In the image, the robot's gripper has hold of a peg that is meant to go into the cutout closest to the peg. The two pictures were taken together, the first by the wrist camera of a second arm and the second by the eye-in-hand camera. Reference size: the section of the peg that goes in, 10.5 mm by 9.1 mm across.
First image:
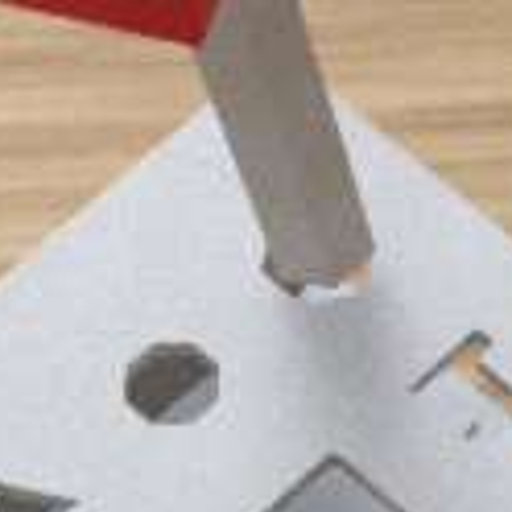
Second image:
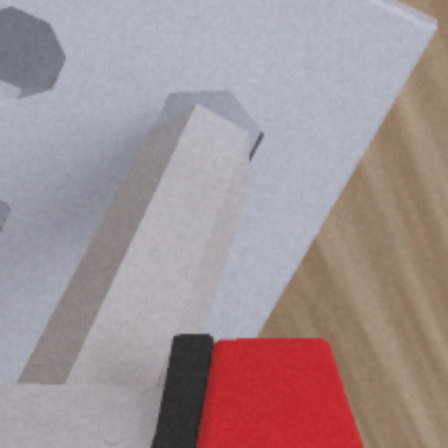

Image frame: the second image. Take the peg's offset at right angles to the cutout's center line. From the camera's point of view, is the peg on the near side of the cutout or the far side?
The far side.
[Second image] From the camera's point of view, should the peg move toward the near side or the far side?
Toward the near side.
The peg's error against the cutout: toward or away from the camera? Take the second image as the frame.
Away
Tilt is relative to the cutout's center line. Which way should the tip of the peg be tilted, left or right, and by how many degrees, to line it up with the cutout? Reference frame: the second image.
Left, 6 degrees
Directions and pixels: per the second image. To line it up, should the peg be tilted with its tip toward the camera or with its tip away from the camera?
Tilt it 7° with its tip toward the camera.
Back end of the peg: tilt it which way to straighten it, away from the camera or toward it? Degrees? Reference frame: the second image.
Away from the camera, 7°
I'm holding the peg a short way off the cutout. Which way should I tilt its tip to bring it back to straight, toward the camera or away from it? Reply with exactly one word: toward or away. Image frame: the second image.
toward
